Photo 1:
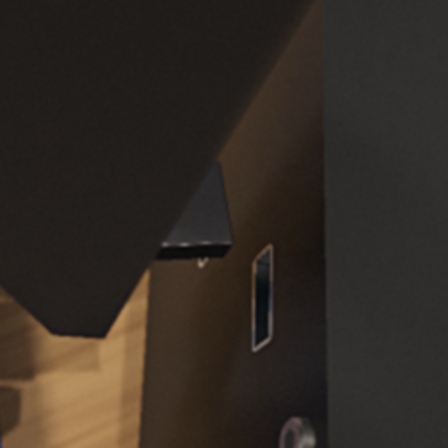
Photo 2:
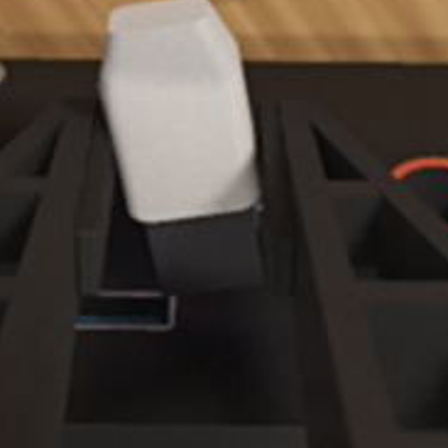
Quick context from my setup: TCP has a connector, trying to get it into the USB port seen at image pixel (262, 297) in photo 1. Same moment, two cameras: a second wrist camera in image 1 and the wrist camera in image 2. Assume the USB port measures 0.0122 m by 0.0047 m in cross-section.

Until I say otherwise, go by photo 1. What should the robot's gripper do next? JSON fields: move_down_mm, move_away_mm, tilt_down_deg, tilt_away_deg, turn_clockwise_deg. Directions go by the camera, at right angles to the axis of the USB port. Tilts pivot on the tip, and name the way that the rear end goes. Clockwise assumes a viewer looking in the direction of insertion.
{"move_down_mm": 10.1, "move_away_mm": -4.6, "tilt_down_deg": -13, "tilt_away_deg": -1, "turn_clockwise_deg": 0}
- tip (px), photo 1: (222, 208)
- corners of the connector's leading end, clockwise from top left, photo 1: (220, 159), (234, 244), (225, 258), (211, 176)
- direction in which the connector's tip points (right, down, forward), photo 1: [0.99, -0.05, 0.15]
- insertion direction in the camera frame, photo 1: [0.97, 0.17, 0.20]
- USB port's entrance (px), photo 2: (118, 310)
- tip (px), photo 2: (214, 279)
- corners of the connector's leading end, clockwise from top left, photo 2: (163, 274), (265, 260), (267, 285), (161, 299)
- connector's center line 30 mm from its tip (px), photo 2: (165, 51)
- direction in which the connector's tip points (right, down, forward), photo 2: [0.18, 0.85, 0.49]
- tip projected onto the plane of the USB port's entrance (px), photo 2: (213, 315)
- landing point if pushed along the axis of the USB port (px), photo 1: (265, 217)
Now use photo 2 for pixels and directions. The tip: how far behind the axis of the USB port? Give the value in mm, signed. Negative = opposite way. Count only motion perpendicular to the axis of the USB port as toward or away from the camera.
-1
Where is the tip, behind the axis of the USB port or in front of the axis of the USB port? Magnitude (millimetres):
in front, 1 mm
